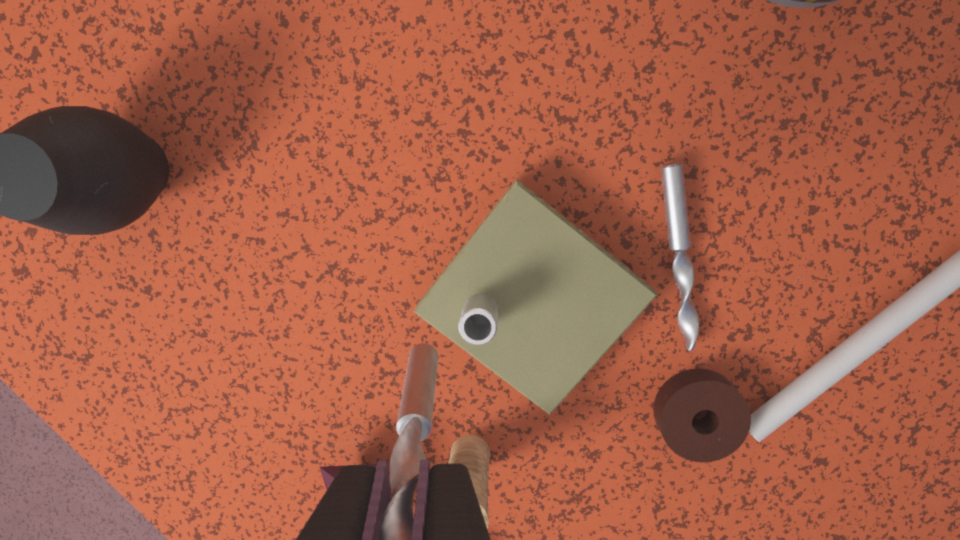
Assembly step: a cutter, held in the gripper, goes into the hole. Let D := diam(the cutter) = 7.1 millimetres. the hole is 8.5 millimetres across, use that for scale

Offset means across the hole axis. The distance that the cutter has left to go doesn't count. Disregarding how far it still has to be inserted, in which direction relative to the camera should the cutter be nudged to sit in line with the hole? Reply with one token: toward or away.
away
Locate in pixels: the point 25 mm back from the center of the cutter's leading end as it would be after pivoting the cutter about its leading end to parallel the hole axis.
(406, 397)
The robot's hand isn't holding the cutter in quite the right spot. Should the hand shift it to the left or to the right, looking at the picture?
It should shift it to the right.
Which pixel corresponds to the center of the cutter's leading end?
(423, 354)
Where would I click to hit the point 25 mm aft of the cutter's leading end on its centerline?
(415, 418)
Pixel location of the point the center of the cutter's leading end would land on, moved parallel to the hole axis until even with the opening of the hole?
(441, 310)
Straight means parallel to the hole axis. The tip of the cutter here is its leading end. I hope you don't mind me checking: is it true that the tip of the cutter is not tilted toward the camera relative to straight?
No
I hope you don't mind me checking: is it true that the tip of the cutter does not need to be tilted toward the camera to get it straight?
Yes
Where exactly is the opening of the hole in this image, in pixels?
(477, 327)
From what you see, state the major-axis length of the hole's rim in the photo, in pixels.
28 px
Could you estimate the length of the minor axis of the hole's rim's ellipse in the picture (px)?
26 px
